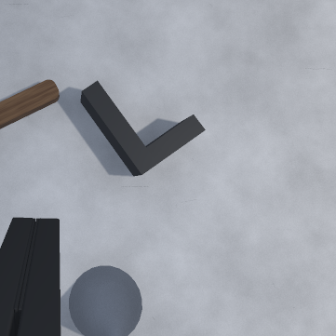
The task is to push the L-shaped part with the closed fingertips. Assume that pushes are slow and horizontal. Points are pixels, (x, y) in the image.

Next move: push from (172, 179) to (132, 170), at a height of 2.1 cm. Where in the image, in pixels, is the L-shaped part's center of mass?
(135, 134)

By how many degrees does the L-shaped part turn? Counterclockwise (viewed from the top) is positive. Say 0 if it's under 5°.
-19
